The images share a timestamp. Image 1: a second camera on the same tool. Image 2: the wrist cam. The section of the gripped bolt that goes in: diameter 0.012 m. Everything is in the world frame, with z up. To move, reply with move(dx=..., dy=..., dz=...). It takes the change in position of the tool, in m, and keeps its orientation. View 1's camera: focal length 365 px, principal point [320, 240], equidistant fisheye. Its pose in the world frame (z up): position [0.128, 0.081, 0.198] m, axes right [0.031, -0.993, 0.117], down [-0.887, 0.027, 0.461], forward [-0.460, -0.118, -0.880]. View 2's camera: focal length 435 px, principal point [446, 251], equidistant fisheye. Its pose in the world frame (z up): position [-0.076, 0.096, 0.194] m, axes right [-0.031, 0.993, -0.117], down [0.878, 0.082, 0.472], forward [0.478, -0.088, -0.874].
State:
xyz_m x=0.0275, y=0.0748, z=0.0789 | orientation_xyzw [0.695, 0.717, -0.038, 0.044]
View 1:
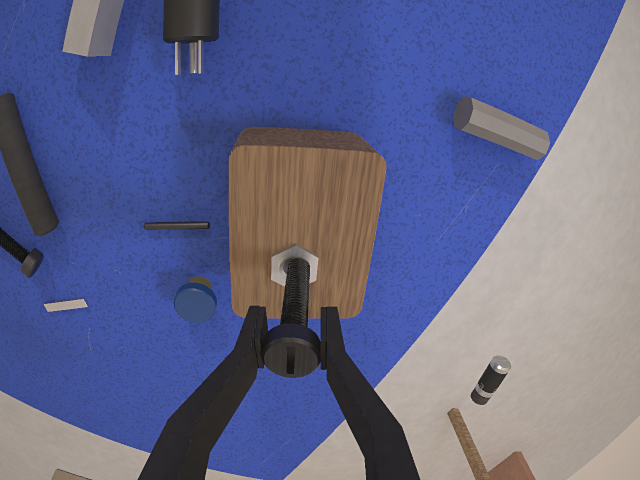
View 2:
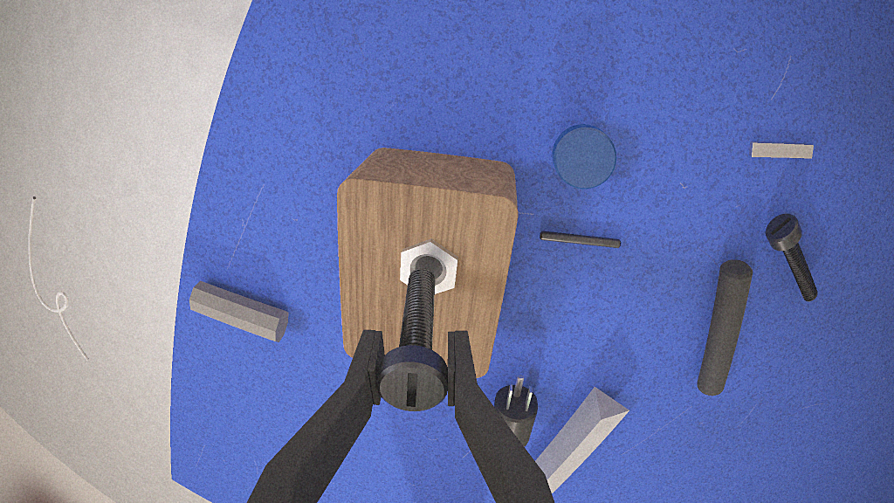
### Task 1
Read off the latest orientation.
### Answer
[0.695, 0.717, -0.038, 0.044]
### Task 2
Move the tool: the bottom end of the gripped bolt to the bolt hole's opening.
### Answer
move(dx=-0.0030, dy=0.0023, dz=-0.0027)
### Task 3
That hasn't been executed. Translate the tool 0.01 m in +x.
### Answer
move(dx=0.0100, dy=0.0000, dz=0.0000)
